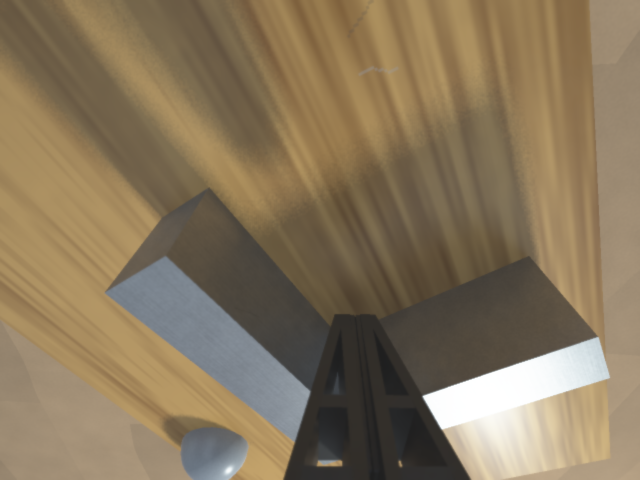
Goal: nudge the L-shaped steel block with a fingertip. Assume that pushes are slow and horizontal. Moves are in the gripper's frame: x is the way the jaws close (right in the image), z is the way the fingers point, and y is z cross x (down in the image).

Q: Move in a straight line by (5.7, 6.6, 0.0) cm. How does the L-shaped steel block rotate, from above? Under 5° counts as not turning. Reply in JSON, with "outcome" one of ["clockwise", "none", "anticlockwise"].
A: {"outcome": "clockwise"}
